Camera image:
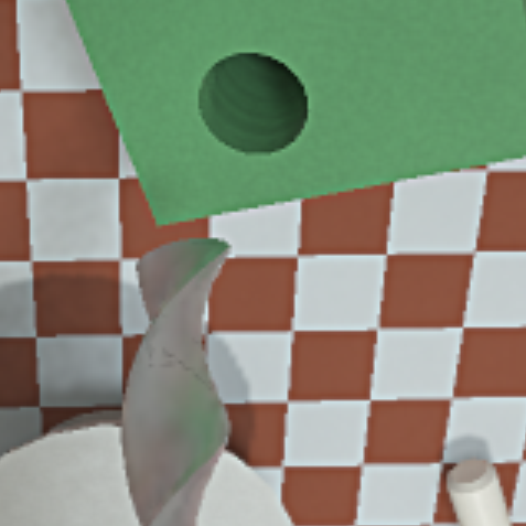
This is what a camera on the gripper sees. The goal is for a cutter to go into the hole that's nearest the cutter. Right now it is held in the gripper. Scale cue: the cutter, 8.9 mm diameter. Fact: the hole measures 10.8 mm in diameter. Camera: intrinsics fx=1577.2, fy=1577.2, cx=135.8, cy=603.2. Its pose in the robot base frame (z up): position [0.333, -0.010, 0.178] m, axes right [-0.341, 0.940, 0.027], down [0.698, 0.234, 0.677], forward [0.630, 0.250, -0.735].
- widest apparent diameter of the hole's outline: 112 px
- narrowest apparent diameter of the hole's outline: 99 px
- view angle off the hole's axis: 32.2°

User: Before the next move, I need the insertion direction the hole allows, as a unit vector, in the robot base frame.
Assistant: [-0.19, 0.22, -0.96]

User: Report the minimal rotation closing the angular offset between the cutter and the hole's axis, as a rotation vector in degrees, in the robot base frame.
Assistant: [12, -2, -3]

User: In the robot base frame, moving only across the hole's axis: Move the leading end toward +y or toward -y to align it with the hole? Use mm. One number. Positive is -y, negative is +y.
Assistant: -0.9

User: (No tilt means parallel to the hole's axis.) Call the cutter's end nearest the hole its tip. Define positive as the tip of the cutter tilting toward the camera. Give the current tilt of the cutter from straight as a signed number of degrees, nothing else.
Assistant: 3.2

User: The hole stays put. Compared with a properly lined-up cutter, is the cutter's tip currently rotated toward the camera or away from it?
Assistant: The tip is rotated 3.2° toward the camera.
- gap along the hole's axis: 23.3 mm
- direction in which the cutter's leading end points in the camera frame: [0.05, -0.82, 0.57]
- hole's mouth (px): [252, 104]

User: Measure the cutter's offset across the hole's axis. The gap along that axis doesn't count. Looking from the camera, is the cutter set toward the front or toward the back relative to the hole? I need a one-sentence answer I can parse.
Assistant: It is set toward the back.

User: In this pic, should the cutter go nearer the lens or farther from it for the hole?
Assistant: Nearer
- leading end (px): [182, 257]

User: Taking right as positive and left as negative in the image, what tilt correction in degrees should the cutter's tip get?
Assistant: 12.5°
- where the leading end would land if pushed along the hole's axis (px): [236, 117]
